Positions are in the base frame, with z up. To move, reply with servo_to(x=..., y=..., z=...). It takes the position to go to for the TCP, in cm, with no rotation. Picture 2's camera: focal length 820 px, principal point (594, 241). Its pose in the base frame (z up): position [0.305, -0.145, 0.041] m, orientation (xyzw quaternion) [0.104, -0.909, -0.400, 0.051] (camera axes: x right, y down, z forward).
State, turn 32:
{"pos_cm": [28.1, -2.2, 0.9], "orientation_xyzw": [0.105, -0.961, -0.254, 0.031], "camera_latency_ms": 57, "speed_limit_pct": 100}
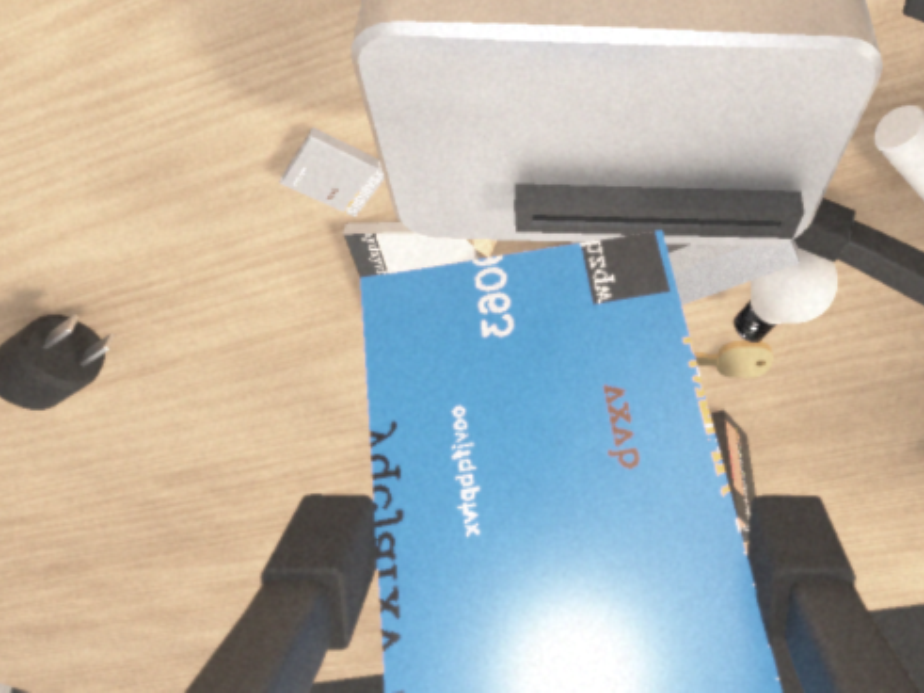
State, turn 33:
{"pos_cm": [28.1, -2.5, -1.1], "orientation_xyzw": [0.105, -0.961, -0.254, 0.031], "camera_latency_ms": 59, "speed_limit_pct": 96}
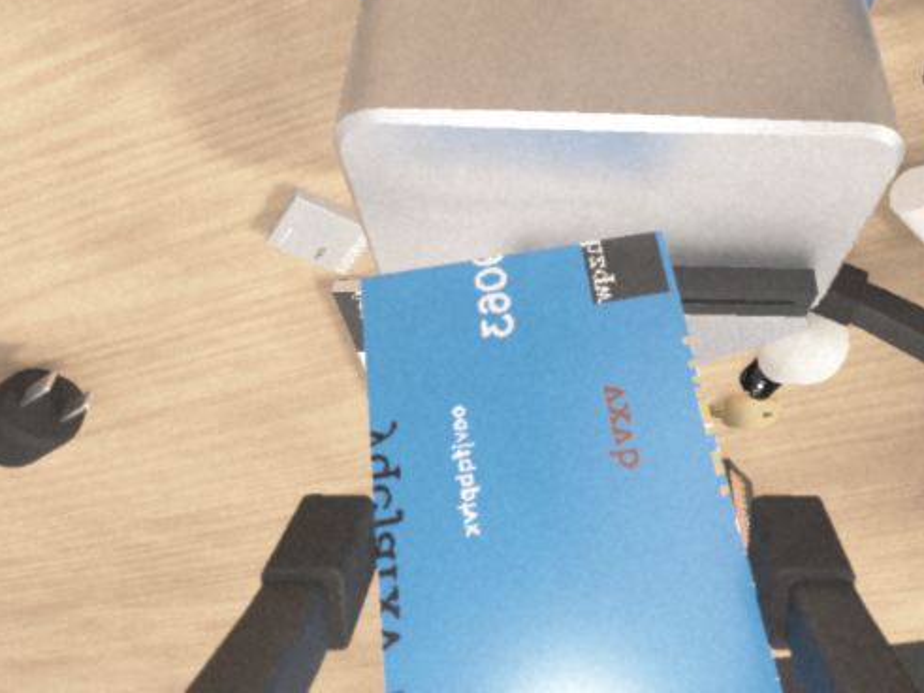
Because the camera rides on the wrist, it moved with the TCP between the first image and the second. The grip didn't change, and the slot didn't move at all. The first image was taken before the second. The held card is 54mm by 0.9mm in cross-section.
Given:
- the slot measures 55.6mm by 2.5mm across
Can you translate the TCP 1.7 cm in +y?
servo_to(x=28.1, y=-0.8, z=-1.1)

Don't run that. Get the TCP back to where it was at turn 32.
servo_to(x=28.1, y=-2.2, z=0.9)
